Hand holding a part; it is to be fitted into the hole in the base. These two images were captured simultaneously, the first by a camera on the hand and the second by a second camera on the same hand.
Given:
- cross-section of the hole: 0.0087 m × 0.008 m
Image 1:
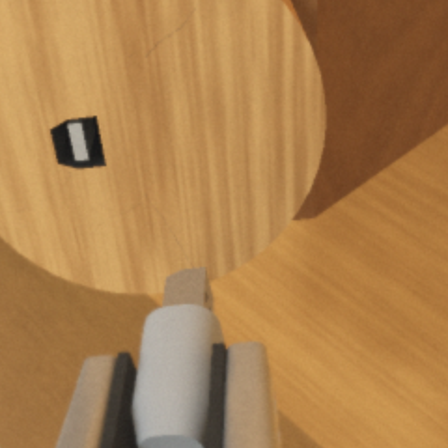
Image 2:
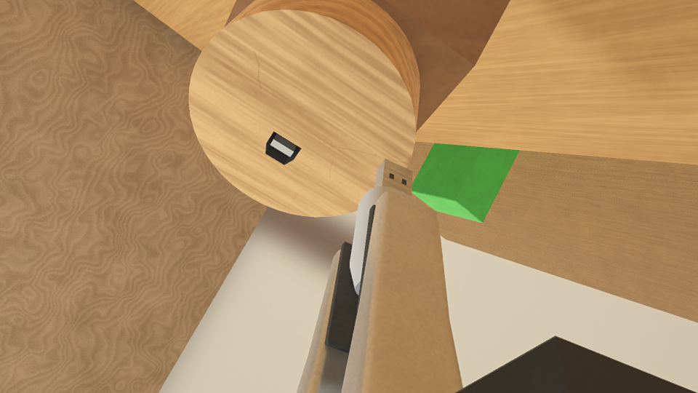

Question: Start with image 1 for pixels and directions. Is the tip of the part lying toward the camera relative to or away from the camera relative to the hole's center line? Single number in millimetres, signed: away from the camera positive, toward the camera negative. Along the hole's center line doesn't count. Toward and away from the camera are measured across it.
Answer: 22.0
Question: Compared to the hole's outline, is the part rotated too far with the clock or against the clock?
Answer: against
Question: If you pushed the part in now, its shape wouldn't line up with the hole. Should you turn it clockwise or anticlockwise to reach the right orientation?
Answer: Turn it clockwise.
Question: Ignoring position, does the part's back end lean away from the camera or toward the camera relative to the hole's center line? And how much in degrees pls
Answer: Away, 6°
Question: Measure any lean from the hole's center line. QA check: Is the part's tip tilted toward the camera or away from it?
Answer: The tip is tilted 6° toward the camera.
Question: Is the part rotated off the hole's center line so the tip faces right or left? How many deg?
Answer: Right, 3°
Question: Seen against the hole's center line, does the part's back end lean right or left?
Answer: Left
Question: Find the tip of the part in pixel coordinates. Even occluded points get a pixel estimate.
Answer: (189, 285)
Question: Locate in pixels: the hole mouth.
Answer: (77, 144)
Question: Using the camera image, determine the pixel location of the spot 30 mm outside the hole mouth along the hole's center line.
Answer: (48, 243)
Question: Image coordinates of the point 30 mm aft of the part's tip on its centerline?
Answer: (177, 420)
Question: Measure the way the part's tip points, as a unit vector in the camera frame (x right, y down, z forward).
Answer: [0.12, -0.69, 0.71]
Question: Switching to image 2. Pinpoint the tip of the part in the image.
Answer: (392, 173)
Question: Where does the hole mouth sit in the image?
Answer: (281, 149)
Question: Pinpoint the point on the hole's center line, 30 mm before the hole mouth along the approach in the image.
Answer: (244, 220)
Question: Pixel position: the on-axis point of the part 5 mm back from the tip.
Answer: (390, 186)
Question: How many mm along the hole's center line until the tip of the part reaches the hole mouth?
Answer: 4.7 mm
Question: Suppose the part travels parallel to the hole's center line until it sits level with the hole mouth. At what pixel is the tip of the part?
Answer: (393, 163)
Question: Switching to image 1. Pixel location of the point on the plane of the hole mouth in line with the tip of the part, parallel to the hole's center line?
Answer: (189, 270)
